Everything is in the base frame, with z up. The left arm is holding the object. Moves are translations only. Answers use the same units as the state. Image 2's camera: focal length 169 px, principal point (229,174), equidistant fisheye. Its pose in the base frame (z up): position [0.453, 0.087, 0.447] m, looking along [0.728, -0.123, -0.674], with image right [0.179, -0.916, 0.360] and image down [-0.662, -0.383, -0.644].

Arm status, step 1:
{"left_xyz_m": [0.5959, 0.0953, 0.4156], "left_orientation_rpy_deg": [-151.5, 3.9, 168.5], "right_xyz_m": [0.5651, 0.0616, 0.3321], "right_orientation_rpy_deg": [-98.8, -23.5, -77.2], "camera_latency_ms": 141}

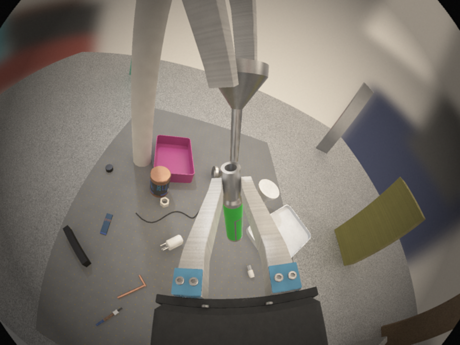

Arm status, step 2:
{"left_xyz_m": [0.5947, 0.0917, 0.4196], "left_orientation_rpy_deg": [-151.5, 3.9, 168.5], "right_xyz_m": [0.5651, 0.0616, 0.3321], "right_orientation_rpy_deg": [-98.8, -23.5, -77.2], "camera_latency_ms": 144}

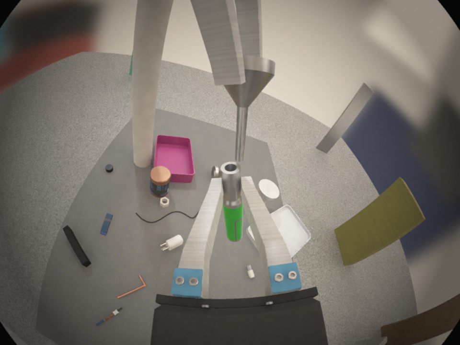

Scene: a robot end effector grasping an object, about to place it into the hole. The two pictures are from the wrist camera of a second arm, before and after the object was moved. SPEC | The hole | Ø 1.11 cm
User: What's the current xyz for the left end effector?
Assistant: [0.5947, 0.0917, 0.4196]
